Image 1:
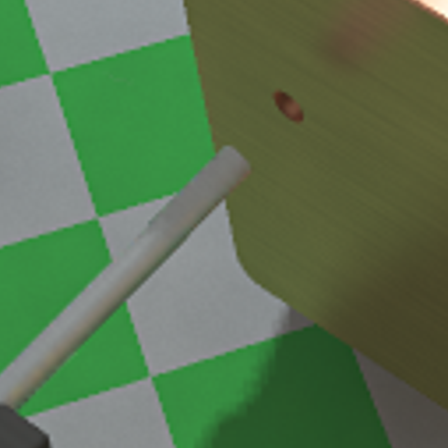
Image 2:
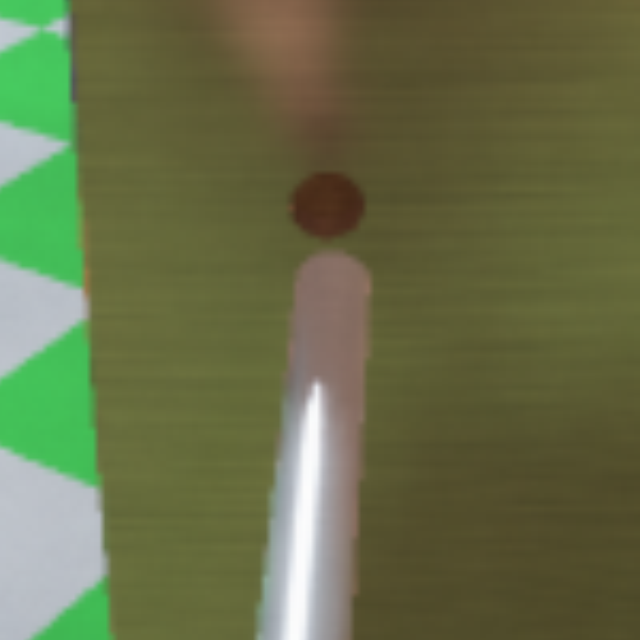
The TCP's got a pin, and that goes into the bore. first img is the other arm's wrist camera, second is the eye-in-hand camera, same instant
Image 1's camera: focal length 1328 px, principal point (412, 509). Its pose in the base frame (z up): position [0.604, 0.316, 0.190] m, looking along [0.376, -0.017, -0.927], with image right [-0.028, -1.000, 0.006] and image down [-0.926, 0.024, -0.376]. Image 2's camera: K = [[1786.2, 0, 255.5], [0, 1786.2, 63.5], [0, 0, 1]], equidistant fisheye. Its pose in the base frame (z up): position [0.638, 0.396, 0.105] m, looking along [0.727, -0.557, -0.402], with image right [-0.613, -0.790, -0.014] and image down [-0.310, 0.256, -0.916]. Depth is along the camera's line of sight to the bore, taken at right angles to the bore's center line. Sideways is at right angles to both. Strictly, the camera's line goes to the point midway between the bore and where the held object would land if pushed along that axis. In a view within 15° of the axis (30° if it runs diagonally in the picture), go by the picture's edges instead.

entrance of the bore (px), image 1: (288, 106)
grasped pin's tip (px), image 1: (238, 159)
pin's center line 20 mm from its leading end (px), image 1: (130, 268)
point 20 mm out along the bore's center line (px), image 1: (190, 211)
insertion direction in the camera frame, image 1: [0.59, -0.75, 0.31]
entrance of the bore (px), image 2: (327, 205)
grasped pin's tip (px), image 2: (333, 282)
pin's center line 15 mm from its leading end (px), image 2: (320, 444)
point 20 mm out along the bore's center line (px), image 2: (339, 370)
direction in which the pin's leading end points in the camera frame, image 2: [0.08, -0.50, 0.86]
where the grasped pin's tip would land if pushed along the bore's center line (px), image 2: (327, 202)
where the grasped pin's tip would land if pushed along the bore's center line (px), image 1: (288, 105)

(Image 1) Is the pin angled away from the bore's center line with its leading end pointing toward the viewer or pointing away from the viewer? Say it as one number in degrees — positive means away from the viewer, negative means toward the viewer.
-8

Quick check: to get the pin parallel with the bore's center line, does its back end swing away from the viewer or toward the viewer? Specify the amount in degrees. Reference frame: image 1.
8 deg toward
